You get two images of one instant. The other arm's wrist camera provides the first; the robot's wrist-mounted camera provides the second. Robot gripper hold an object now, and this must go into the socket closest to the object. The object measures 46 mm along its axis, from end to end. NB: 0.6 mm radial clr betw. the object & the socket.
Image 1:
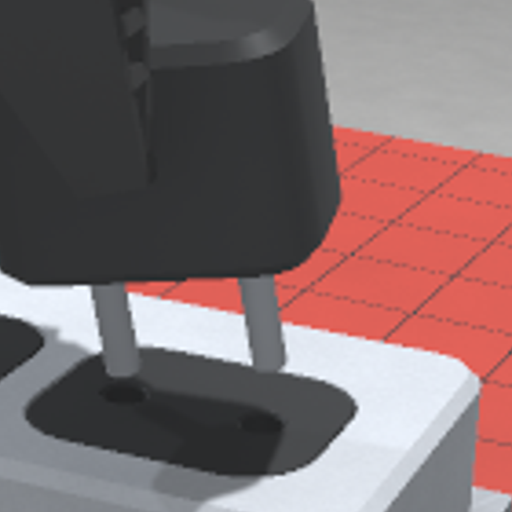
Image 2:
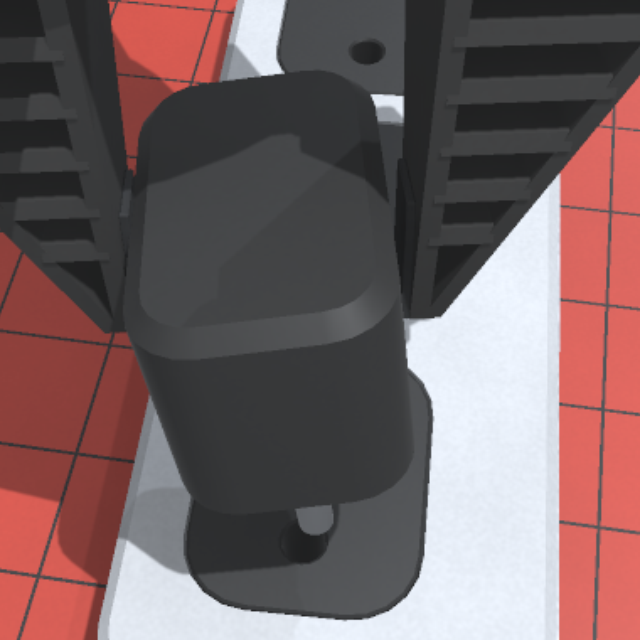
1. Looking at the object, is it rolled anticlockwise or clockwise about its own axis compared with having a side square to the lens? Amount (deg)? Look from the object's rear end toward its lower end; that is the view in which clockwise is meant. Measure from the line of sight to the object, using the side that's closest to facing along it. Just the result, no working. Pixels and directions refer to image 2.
7 degrees clockwise
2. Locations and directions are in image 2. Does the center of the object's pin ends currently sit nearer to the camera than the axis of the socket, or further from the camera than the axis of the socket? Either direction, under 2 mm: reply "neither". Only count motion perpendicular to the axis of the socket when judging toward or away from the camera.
neither
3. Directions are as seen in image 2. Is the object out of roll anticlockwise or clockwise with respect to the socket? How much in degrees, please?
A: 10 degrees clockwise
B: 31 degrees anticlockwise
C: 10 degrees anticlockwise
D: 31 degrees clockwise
C
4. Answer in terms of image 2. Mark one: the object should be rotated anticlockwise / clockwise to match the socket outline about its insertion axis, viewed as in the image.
clockwise
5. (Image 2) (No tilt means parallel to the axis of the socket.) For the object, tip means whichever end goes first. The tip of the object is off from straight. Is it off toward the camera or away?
toward
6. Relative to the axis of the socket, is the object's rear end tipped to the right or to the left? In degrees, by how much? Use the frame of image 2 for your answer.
5 degrees left
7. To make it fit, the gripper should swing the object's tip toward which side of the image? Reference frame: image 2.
Left
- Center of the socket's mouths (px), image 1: (192, 407)
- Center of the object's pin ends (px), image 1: (197, 370)
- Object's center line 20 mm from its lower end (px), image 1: (170, 224)
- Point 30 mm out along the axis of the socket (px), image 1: (199, 182)
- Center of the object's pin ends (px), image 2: (313, 459)
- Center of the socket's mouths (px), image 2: (312, 474)
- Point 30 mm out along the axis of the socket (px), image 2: (304, 357)
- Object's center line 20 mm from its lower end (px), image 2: (291, 358)
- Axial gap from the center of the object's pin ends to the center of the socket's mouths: 5.1 mm
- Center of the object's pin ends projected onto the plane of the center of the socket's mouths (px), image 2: (314, 476)
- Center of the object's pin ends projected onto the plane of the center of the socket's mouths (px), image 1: (196, 407)
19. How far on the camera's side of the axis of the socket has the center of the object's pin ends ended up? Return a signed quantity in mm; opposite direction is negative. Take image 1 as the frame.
-0.1
